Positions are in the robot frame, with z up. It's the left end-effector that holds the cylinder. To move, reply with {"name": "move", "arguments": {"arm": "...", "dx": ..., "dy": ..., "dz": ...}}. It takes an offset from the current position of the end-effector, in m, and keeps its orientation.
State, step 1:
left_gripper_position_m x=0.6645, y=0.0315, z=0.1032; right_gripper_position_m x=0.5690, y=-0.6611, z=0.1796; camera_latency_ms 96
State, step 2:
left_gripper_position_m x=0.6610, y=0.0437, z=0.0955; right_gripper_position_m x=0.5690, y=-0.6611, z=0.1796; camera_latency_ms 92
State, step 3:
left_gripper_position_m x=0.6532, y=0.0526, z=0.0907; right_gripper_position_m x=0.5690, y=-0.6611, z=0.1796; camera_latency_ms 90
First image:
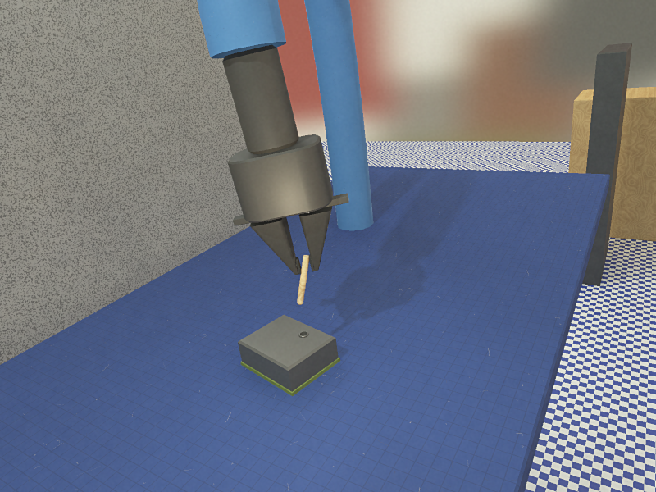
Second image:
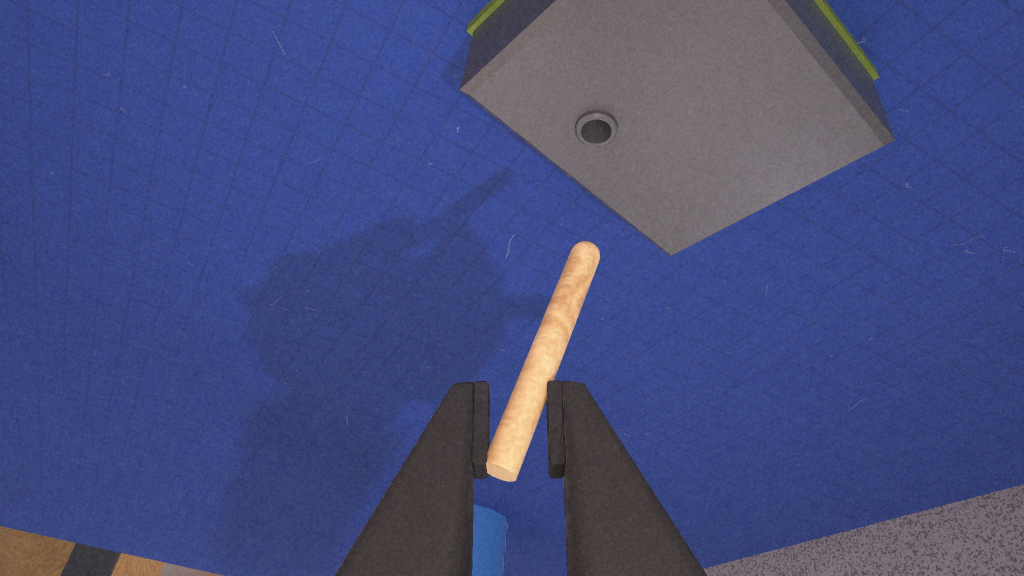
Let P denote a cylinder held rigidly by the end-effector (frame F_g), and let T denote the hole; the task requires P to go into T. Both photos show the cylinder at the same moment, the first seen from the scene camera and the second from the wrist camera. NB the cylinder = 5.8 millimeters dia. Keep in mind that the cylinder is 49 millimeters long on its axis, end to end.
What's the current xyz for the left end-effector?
x=0.6532, y=0.0526, z=0.0907
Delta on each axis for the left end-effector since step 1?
x=-0.0113, y=0.0211, z=-0.0125
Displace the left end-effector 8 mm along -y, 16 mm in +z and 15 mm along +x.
{"name": "move", "arguments": {"arm": "left", "dx": 0.0150, "dy": -0.0080, "dz": 0.0160}}
